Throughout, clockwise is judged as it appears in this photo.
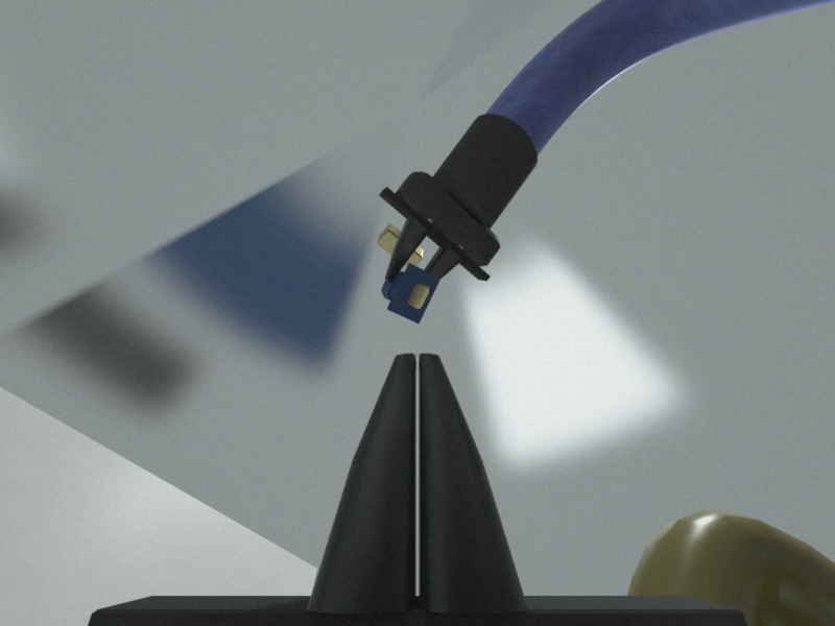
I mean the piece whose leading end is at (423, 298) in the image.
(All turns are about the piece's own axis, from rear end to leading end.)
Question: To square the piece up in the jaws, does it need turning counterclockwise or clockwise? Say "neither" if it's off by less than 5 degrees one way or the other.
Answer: clockwise

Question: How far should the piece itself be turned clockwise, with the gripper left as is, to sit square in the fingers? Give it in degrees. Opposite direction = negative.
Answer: +11
